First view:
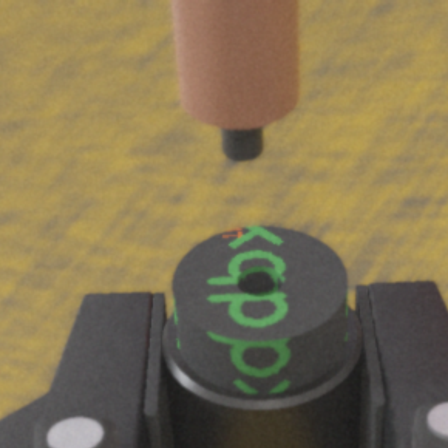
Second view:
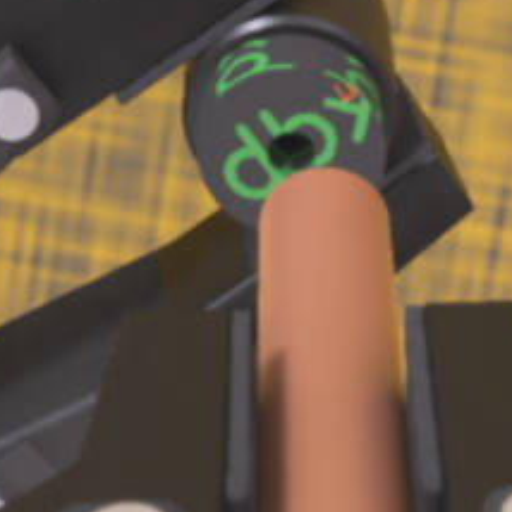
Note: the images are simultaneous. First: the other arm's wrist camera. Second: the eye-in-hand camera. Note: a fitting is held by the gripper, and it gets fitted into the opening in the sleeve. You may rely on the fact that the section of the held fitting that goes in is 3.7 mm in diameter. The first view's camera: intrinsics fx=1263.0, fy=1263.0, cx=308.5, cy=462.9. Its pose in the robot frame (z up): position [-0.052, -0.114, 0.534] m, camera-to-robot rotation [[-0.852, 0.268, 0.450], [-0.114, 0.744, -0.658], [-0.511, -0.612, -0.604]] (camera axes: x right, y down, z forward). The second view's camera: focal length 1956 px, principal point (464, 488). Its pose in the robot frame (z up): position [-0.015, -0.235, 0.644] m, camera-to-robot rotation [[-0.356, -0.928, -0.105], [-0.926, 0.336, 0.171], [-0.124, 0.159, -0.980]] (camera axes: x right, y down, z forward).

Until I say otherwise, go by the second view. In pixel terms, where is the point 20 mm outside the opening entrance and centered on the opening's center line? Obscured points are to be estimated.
(293, 275)
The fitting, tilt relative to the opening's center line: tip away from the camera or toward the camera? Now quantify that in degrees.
0°
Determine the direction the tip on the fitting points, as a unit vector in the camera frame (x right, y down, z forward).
[-0.08, -0.61, 0.79]
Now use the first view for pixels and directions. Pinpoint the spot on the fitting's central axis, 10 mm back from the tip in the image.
(237, 45)
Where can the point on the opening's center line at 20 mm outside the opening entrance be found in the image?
(251, 87)
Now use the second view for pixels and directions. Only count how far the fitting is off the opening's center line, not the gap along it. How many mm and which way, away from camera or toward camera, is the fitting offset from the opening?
3 mm toward the camera.
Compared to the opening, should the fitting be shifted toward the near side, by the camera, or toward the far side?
Toward the far side, 3 mm.
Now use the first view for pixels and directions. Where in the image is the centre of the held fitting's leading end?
(242, 150)
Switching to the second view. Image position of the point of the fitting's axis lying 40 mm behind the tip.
(335, 494)
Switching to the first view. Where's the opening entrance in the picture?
(260, 280)
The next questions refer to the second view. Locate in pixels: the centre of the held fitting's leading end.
(323, 190)
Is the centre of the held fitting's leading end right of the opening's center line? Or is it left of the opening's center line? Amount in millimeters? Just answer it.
right, 3 mm
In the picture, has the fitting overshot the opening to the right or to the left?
It has overshot to the right.
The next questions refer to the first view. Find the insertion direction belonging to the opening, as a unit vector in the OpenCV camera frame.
[0.00, 0.66, 0.75]
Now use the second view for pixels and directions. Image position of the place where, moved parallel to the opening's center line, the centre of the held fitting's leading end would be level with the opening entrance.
(320, 124)
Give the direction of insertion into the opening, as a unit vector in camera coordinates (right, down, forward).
[-0.08, -0.61, 0.79]
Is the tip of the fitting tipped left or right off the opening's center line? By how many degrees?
0°
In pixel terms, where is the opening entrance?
(291, 154)
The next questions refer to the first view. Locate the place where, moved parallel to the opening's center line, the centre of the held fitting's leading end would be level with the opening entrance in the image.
(248, 255)
